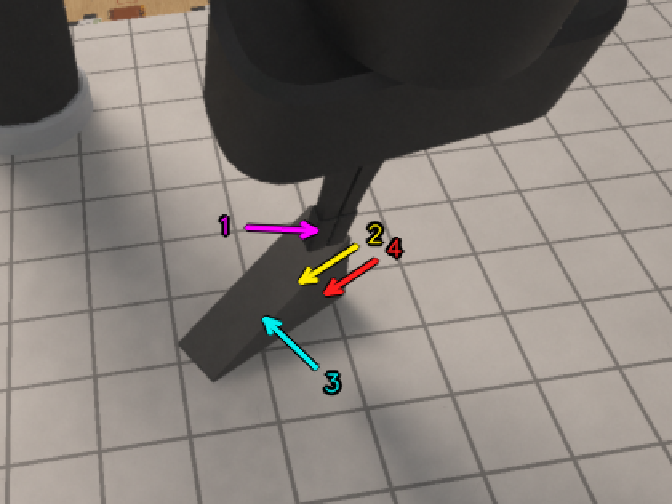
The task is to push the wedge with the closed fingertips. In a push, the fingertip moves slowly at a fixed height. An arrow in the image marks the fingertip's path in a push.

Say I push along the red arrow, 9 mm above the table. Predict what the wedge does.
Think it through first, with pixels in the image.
The push goes from (375, 260) to (326, 293).
In the image, it goes mostly left.
The center of mass is at (282, 289). Projected to the push's height, it's at (282, 297).
The push's line passes below the center of mass.
Pushing left, below the center of mass, turns it clockwise.
Answer: It slides, and turns clockwise by about 15° (seen from above).
